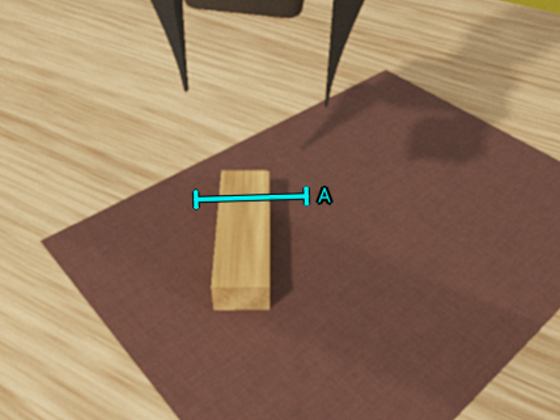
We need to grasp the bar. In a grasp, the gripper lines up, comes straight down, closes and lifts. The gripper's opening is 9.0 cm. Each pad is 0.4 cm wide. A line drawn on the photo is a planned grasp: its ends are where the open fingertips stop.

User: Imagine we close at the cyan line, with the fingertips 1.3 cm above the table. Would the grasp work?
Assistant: Yes
